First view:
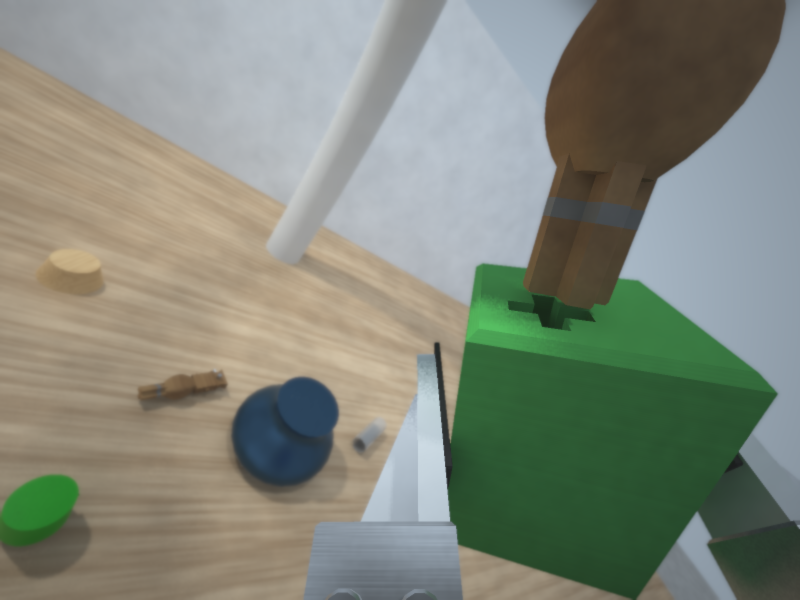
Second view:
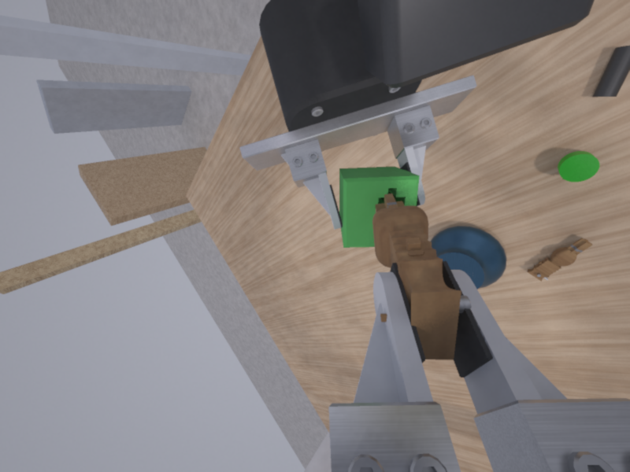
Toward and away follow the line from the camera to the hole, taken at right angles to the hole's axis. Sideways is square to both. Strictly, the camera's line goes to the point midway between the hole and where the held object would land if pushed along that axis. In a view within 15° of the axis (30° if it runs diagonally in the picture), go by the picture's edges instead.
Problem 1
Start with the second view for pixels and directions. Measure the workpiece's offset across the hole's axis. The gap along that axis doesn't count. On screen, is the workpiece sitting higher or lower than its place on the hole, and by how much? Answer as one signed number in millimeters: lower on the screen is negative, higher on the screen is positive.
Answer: -2 mm

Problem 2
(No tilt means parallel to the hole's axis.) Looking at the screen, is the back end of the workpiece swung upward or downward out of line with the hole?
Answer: downward

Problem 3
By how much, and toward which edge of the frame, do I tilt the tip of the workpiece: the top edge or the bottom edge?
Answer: 7.0° toward the bottom edge

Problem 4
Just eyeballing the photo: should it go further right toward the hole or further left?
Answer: It should go further right.

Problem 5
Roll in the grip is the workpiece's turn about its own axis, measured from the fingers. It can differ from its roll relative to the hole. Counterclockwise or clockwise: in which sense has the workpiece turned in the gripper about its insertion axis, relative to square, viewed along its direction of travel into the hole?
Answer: Counterclockwise

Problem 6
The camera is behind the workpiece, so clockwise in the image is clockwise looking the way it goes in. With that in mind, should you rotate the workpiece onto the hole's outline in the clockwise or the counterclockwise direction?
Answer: Rotate it in the clockwise direction.

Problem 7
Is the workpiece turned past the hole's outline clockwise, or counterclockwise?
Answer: counterclockwise

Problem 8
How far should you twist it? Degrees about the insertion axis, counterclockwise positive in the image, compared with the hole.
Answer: -7.4

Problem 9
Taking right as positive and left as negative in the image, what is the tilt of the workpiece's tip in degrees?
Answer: 4.6°

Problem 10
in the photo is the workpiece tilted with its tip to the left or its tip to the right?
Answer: right

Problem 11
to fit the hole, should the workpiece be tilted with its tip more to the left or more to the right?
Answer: left
